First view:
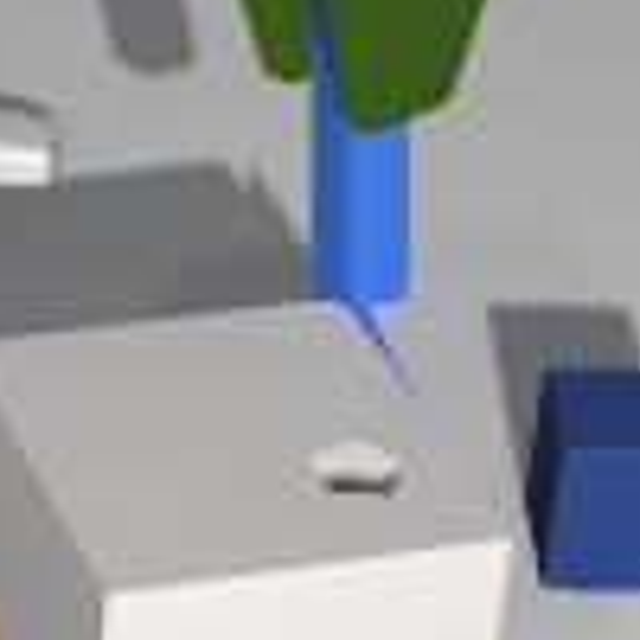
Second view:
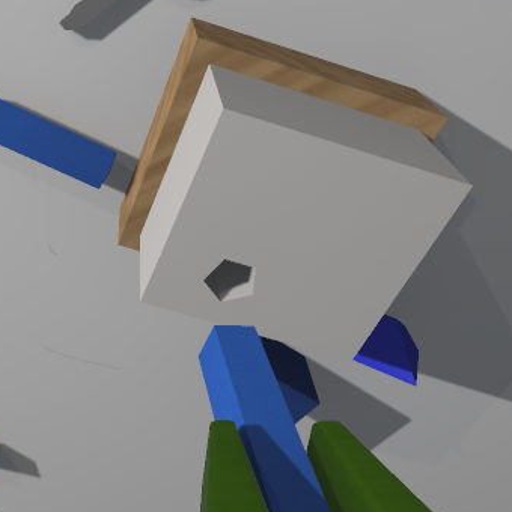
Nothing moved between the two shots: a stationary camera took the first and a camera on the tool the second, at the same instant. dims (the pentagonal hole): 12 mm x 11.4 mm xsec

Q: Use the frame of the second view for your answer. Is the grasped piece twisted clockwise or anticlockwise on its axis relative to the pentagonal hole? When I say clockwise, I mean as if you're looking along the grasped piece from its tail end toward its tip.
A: anticlockwise
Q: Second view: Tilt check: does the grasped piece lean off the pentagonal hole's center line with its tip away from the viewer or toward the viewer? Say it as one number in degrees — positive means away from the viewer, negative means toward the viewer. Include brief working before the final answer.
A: If it were straight, the grasped piece would be seen about 42° from end-on
It's seen about 40° from end-on
Its tail end leans 42 - 40 = 2° toward the viewer, so its tip points away from the viewer
=> +2
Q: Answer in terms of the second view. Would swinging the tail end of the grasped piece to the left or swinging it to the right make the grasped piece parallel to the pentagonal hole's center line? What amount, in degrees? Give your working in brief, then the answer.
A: Tip at (230, 347)
30 mm back along its center line: (275, 480)
If it were straight, that would be at (256, 489)
The difference has a component of 20.5 px to the right
At about 7.22 px/mm, that's 20.5 / 7.22 = 2.8 mm
Its tail end leans asin(2.8 / 30) = 5° that way, so its tip points to the left
=> 5° left
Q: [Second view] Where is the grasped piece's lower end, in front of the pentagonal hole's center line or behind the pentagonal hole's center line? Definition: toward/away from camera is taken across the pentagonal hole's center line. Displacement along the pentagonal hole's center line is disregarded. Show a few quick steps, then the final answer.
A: The second view: tip at (230, 347), pentagonal hole at (231, 281)
The first view: tip at (363, 284), pentagonal hole at (357, 469)
Let g be the gap along the axis, d the offset away from the second view's camera, and s the offset to the right in the second view
s ≈ -2.6 mm
In the second view it looks 11.7 mm out along the axis: 0.59 g + 0.8 d + 0.01 s = 11.7
In the first view it looks 21.0 mm out along the axis: 0.83 g + 0.46 d + 0.3 s = 21.0
Solving: g = 30.6 mm, d = -7.9 mm
=> in front
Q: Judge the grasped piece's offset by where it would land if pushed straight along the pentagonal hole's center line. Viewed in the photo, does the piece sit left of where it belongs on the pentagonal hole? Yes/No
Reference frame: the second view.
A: Yes
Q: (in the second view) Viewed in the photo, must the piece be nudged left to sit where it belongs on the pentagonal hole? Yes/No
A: No
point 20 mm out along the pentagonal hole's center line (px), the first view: (376, 327)
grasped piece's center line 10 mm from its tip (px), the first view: (363, 208)
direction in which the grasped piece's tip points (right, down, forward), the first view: [0.02, 0.82, 0.57]
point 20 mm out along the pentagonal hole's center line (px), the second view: (243, 339)
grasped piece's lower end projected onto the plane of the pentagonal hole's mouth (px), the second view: (214, 254)
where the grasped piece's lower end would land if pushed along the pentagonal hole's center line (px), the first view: (335, 504)
